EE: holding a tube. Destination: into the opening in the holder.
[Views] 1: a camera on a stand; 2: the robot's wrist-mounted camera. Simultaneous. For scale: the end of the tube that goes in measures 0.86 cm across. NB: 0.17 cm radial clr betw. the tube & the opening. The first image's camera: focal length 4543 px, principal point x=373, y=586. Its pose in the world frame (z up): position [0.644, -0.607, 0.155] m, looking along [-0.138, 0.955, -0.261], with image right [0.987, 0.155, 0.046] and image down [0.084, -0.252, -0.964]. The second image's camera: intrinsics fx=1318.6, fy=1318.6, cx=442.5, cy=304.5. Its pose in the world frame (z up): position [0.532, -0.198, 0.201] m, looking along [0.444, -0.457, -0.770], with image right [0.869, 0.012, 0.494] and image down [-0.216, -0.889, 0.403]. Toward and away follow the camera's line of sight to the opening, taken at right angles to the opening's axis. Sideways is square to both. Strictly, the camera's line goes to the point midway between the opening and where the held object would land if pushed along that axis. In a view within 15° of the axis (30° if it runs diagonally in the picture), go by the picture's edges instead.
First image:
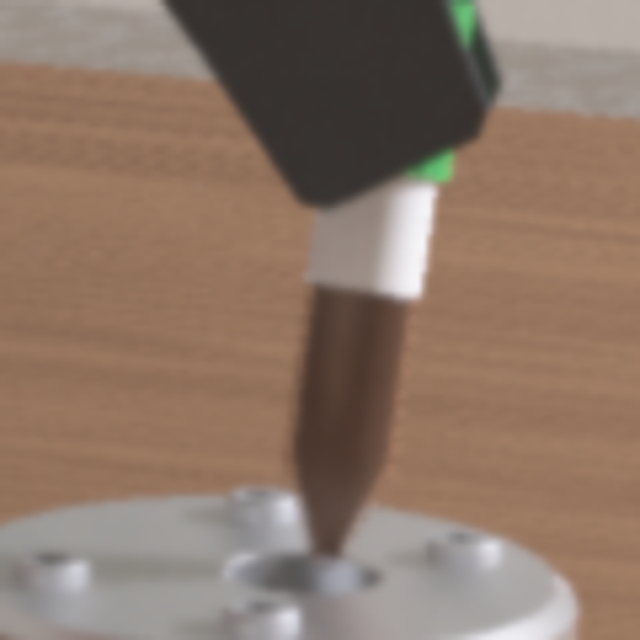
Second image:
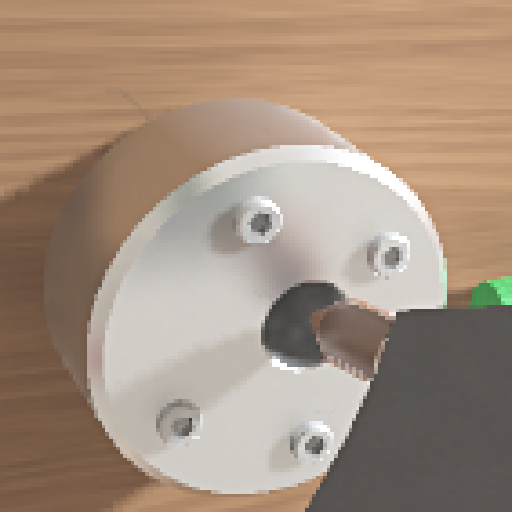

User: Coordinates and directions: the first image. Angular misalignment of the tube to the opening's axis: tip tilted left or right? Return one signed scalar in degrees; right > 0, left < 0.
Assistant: -5

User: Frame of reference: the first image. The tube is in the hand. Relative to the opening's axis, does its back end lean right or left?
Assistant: right

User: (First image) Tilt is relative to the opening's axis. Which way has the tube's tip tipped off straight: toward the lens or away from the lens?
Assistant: Toward the lens, by 10°.

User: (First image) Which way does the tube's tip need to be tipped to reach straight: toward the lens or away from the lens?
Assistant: Away from the lens, by 10°.

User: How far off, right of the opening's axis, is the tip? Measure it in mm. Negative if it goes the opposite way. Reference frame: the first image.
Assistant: 1.5

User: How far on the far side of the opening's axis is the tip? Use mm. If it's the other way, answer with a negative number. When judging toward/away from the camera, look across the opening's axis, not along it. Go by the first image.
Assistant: 0.7

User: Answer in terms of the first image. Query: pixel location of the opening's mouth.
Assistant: x=303, y=572

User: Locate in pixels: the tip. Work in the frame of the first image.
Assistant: x=323, y=566

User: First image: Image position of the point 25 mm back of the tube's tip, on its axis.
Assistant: x=369, y=241

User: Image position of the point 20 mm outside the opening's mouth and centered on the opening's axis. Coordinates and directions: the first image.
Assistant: x=314, y=315

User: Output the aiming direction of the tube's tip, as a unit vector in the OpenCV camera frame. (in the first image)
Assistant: [-0.14, 0.99, 0.09]

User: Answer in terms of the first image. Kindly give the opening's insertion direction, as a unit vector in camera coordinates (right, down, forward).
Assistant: [-0.05, 0.96, 0.26]

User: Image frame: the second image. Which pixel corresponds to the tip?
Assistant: x=318, y=318

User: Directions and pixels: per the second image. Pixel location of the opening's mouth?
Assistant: x=307, y=326

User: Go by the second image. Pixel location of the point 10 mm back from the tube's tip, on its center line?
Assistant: x=357, y=337

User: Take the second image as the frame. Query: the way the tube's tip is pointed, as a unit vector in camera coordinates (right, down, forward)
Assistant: [-0.55, -0.22, 0.81]

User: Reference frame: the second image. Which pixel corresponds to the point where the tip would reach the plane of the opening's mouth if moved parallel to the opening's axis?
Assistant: x=317, y=317

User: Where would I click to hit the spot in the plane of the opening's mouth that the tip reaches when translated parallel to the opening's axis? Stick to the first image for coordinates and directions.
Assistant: x=323, y=570
